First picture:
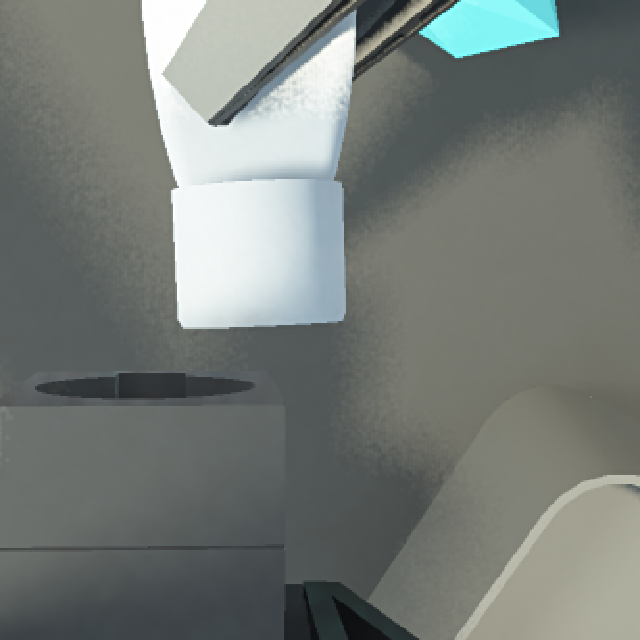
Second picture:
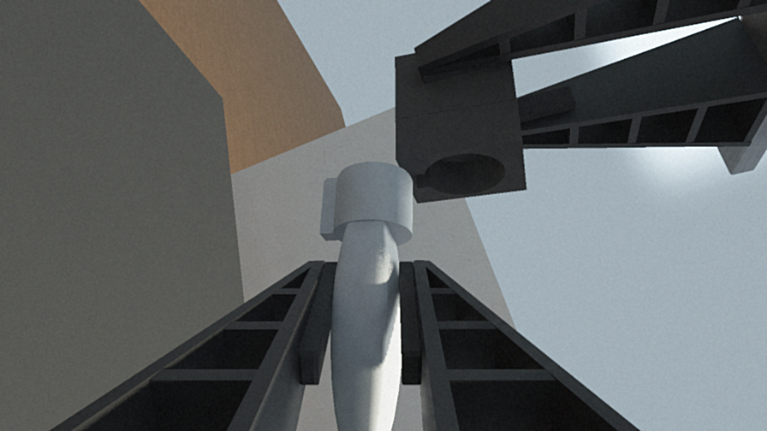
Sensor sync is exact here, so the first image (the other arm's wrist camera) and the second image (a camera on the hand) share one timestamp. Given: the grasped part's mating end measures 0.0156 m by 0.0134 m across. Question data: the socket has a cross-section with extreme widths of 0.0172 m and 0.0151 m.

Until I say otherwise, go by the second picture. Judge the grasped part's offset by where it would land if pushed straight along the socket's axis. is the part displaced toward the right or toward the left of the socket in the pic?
toward the left
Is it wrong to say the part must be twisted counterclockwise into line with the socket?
No
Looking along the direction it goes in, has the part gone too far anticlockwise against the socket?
No
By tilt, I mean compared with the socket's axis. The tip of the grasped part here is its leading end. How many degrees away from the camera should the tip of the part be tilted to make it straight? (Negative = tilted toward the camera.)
3°
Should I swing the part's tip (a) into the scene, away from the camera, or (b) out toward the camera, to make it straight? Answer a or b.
a
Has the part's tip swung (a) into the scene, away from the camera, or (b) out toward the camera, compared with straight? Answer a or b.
b
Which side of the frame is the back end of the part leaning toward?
Left
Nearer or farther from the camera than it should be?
nearer
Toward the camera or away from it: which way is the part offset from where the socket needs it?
Toward
